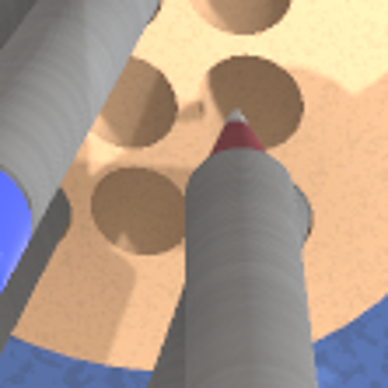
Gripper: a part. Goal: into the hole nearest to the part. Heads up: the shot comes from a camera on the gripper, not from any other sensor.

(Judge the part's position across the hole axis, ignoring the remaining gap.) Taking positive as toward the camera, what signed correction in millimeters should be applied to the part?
+2.4 mm
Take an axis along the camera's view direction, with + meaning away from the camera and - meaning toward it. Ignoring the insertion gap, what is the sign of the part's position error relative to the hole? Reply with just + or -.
+
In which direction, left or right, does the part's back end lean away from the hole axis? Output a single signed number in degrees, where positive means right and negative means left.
12.1
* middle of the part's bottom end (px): [235, 114]
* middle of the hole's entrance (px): [250, 103]
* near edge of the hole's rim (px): [266, 58]
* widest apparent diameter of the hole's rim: 108 px
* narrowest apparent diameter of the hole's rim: 93 px
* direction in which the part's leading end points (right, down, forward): [-0.02, -0.37, 0.93]
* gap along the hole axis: 0.3 mm
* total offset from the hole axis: 2.8 mm
